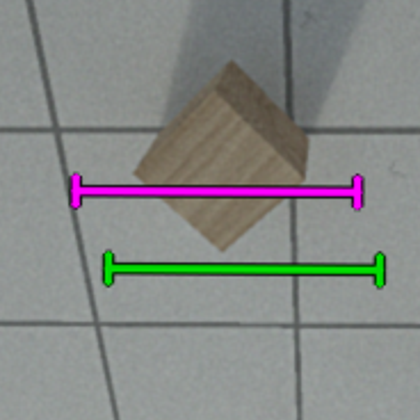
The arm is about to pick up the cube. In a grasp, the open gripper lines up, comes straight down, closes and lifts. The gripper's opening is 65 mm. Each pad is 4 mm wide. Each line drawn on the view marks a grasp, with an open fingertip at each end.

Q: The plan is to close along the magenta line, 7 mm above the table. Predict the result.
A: It slips out as the fingers close.
